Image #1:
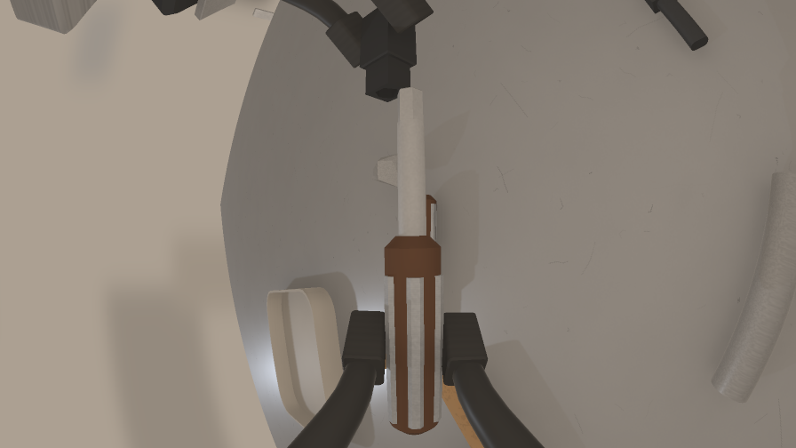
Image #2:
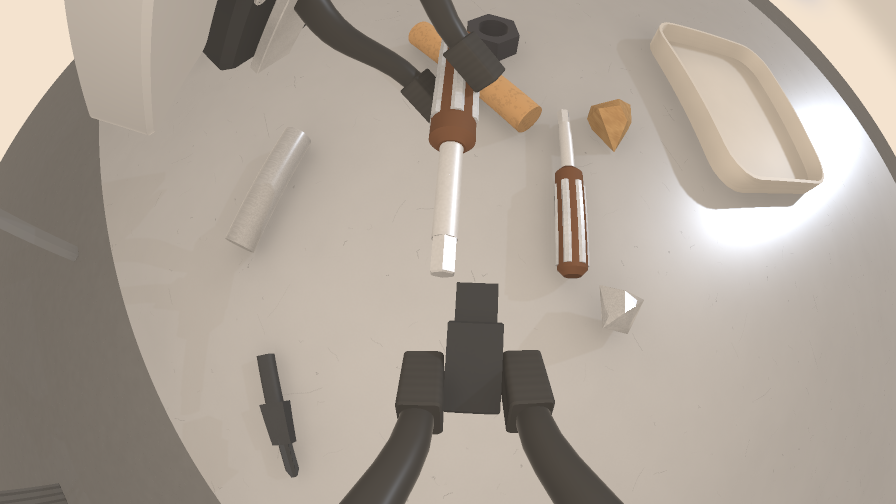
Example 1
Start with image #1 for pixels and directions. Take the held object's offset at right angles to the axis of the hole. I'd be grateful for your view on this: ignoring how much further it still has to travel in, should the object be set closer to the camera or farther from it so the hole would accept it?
farther
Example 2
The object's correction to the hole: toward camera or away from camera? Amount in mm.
Away from camera, 7 mm.
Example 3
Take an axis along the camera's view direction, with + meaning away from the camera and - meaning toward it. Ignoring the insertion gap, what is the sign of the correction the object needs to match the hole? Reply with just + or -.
+
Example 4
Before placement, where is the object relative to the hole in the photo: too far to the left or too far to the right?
It's too far to the right.
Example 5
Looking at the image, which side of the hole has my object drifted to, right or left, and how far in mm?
Right, 6 mm
